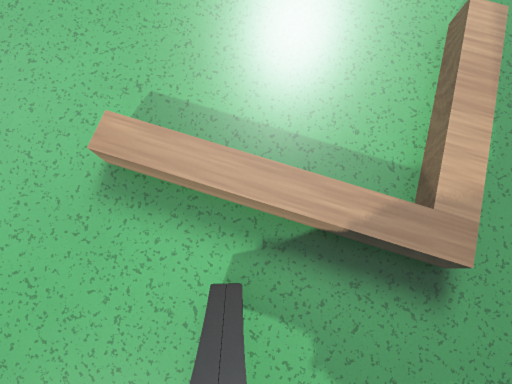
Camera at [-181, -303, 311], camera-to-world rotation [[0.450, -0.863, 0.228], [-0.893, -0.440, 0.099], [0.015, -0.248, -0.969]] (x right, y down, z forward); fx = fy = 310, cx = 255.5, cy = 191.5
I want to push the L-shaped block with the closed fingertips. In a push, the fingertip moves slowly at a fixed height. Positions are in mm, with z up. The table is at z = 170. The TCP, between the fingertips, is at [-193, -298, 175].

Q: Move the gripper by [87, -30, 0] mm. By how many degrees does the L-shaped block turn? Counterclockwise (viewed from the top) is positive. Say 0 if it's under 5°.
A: 0

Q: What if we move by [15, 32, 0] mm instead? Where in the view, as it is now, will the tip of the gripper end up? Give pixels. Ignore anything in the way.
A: [178, 226]

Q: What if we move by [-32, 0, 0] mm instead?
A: [188, 369]

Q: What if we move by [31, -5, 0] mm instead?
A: [270, 232]

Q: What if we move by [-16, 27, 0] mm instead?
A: [150, 298]
